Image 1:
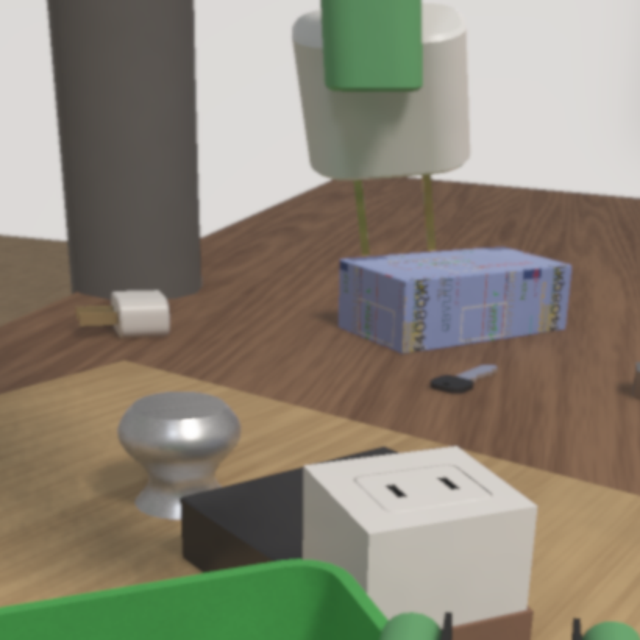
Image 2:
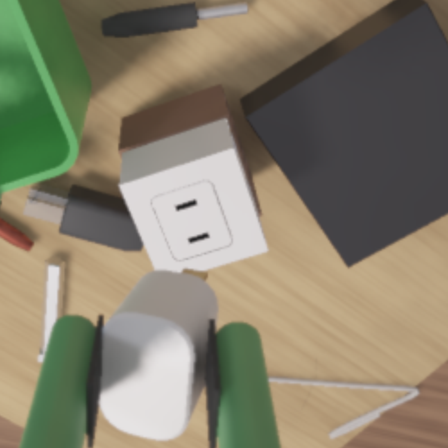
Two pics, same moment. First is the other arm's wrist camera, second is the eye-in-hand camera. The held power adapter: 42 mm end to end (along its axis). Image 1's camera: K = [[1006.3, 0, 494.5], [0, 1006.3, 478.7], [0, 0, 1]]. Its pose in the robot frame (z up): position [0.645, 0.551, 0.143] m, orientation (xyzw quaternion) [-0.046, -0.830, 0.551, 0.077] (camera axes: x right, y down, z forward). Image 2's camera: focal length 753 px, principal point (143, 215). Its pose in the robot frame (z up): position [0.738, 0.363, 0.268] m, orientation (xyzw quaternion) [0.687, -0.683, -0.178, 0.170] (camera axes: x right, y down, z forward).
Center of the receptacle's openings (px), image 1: (422, 487)
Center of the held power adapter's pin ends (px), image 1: (398, 246)
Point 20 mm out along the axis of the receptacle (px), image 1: (427, 399)
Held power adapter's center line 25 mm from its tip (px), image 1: (387, 119)
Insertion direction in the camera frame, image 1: [-0.08, 0.92, 0.38]
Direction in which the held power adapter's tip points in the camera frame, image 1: [0.02, 0.76, 0.65]
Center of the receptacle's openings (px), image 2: (192, 221)
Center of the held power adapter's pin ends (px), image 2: (194, 294)
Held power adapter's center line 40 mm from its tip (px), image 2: (146, 375)
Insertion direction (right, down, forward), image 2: [0.01, -0.48, 0.88]
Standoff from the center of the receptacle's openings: 5.2 cm
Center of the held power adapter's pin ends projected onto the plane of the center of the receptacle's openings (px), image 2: (186, 200)
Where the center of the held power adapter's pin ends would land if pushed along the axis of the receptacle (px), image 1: (388, 490)

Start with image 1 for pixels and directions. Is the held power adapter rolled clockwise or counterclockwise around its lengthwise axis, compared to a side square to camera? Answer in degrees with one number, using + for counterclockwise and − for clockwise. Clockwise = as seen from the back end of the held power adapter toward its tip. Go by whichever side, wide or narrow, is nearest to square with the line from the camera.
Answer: +1

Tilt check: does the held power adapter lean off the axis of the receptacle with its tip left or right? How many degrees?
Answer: Right, 6°

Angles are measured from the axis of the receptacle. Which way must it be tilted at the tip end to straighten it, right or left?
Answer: left

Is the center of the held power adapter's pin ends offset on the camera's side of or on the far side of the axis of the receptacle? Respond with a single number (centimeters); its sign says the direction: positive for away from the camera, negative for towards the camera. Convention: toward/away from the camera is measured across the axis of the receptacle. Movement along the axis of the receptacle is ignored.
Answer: -0.3

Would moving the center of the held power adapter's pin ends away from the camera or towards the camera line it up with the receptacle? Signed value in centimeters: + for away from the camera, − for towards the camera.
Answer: +0.3

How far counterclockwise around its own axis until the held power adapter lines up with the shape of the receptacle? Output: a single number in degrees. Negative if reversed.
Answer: +22

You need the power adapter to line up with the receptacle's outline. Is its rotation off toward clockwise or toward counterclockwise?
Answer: It's off toward clockwise.

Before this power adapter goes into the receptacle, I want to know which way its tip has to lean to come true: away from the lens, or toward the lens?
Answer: Toward the lens

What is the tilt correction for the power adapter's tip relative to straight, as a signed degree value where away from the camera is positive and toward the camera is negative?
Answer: -18°
